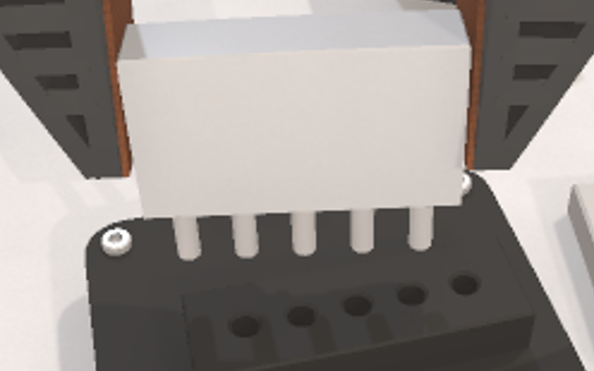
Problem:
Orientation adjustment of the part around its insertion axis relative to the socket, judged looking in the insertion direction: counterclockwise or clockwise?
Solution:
counterclockwise
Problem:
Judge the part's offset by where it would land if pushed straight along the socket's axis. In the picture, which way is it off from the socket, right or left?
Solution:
left
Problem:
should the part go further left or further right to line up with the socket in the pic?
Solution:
further right
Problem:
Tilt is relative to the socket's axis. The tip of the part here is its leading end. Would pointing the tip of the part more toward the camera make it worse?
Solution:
Yes
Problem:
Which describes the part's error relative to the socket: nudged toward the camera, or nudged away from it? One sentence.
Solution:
It's nudged away from the camera.
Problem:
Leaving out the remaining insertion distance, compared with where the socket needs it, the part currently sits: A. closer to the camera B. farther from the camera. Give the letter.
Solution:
B
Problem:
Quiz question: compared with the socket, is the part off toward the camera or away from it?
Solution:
Away from it
